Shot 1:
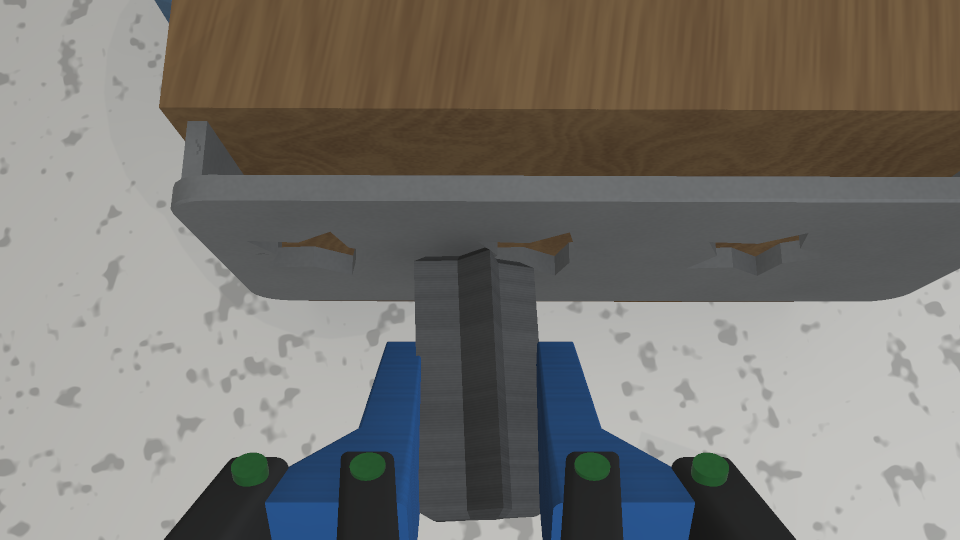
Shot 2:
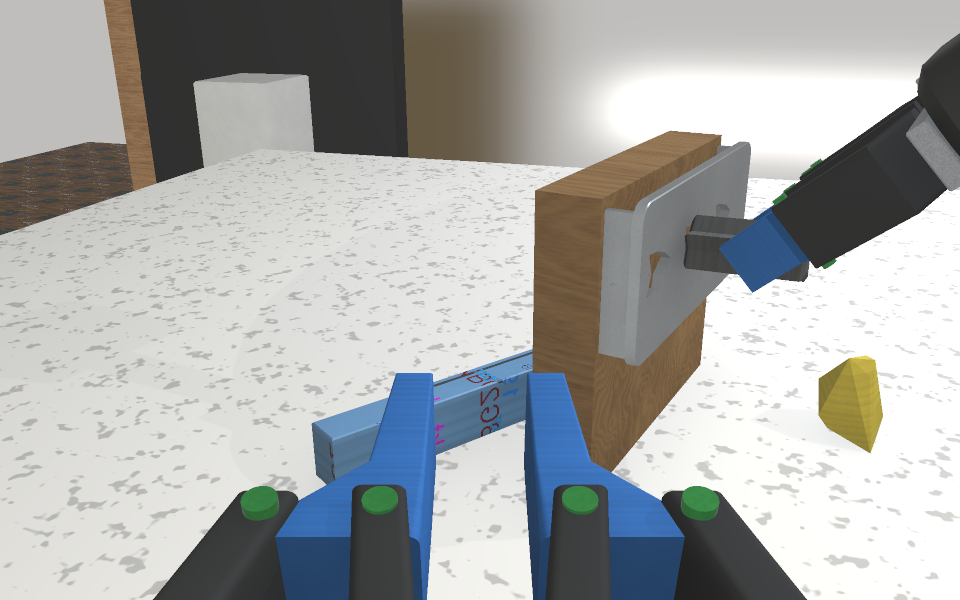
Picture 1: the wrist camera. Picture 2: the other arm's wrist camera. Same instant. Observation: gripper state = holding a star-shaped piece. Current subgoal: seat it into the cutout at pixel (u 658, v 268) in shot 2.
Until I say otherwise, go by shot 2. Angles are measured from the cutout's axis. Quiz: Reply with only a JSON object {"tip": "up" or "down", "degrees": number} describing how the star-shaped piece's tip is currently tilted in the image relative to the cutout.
{"tip": "down", "degrees": 2.5}
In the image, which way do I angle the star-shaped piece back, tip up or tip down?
Tip up
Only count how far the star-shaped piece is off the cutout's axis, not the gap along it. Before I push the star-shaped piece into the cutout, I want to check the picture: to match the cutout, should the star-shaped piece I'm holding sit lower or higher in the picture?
lower
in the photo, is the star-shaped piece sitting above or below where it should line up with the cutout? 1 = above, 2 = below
1
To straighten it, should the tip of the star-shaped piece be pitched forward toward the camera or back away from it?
The tip should be pitched back away from the camera.
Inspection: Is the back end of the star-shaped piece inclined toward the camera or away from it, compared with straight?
The back end is inclined 2.0° away from the camera.
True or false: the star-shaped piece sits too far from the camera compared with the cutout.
True
